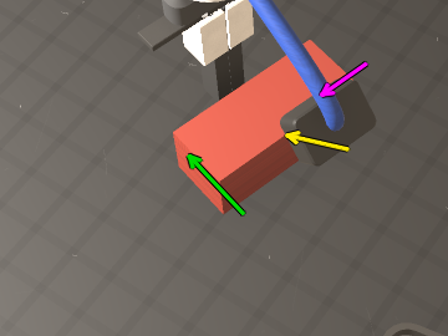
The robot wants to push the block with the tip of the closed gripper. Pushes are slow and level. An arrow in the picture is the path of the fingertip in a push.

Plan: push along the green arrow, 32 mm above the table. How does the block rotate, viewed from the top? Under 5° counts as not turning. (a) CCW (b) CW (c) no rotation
b
